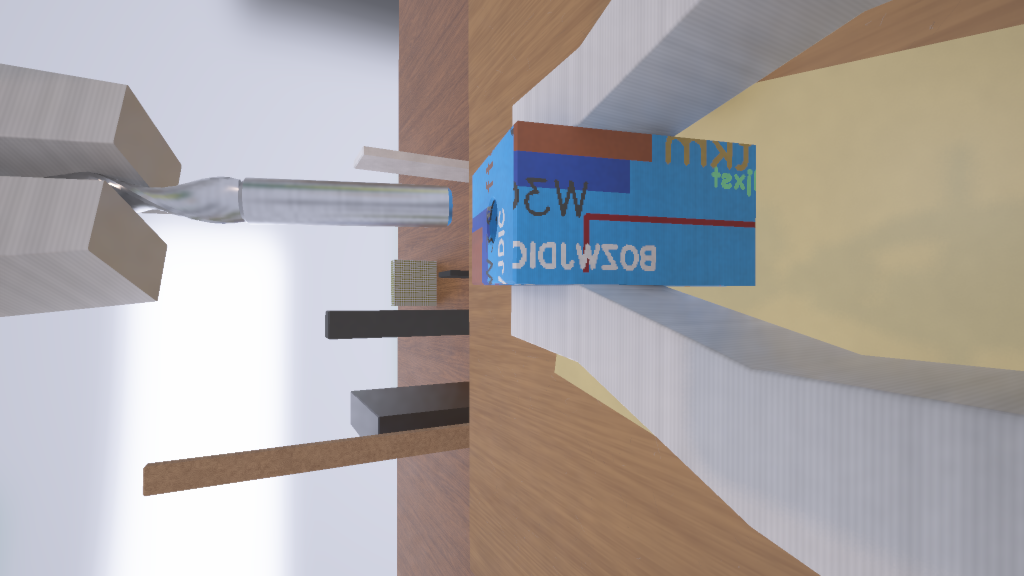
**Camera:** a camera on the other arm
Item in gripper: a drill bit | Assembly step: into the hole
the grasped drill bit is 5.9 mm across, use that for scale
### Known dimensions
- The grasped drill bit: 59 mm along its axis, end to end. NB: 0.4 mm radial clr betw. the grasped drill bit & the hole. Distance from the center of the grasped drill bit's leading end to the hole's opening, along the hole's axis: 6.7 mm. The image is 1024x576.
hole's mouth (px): (492, 221)
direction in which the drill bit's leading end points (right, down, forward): [0.96, -0.02, 0.27]
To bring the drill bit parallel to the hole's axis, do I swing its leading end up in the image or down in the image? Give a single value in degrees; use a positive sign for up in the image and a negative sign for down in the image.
-1
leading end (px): (450, 206)
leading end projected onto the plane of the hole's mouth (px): (495, 209)
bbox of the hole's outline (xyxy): [487, 198, 497, 243]
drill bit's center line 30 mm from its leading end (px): (213, 200)
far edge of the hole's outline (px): (487, 220)
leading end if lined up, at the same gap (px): (447, 219)
